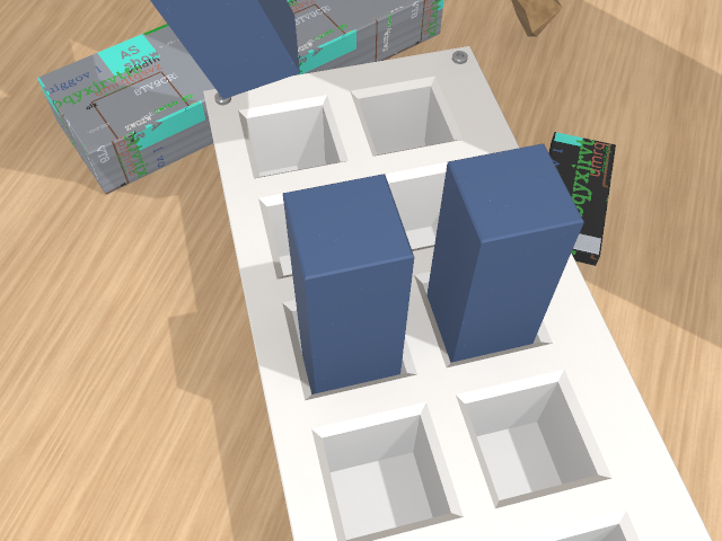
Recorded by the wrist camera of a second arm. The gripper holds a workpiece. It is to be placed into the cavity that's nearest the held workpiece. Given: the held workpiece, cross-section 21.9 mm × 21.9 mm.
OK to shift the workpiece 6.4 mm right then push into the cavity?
Not yet. Swing the workpiece's top 20° right, pivoting on its tip. Twist it 8° counterclockwise, as seen from its top. Then make that move, and guide it straight in.
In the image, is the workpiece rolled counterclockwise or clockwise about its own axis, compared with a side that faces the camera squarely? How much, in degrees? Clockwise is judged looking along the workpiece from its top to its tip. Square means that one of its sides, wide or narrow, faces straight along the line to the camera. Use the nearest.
20° clockwise
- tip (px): (260, 57)
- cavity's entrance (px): (291, 135)
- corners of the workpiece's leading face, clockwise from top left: (224, 42), (293, 17), (299, 73), (225, 98)
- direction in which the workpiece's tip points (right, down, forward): [0.33, 0.46, 0.83]
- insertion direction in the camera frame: [-0.01, 0.55, 0.84]
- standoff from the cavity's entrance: 31.2 mm
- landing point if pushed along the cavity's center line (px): (270, 138)
